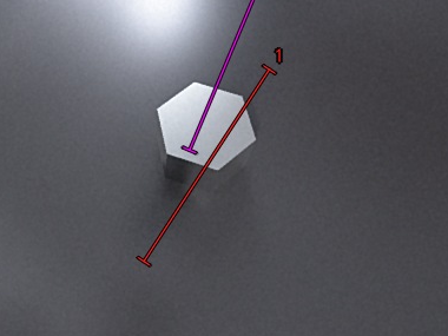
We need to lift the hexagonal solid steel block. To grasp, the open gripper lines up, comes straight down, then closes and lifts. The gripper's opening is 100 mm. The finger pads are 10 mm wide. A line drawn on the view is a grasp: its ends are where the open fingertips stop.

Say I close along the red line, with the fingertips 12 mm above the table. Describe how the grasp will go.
It's held firmly, and lifts cleanly.
